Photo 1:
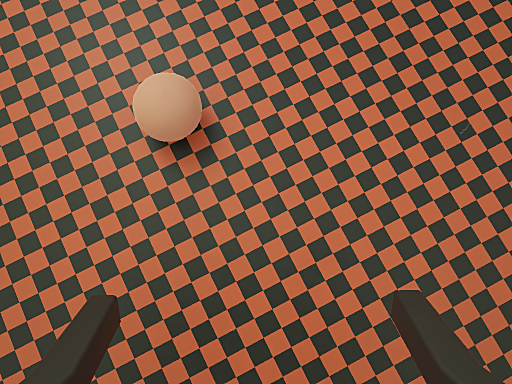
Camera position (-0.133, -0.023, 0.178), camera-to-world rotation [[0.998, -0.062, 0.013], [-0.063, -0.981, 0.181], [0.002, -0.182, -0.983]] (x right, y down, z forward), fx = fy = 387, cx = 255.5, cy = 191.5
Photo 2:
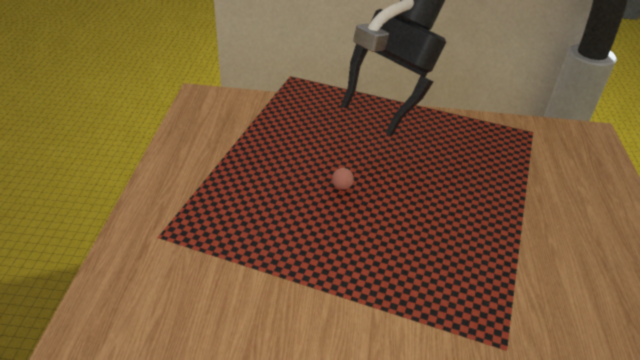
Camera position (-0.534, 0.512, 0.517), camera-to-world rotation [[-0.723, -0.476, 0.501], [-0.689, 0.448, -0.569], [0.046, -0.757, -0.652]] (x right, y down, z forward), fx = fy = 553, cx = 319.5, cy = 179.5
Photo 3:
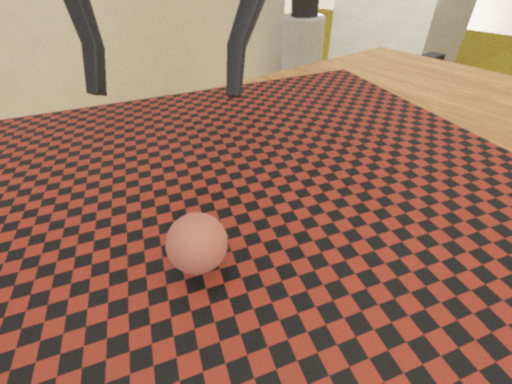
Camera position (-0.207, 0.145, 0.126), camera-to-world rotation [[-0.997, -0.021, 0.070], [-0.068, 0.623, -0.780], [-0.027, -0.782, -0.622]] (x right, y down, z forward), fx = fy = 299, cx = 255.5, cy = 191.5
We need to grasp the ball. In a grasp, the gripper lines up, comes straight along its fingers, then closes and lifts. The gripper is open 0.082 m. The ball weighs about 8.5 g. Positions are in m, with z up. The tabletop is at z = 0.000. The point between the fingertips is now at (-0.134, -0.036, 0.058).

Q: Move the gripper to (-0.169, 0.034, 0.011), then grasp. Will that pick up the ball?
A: No.

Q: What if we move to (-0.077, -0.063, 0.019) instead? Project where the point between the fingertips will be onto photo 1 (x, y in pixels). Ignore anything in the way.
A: (408, 359)

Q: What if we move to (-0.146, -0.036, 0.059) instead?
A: (215, 310)

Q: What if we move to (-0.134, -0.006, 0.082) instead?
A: (245, 195)
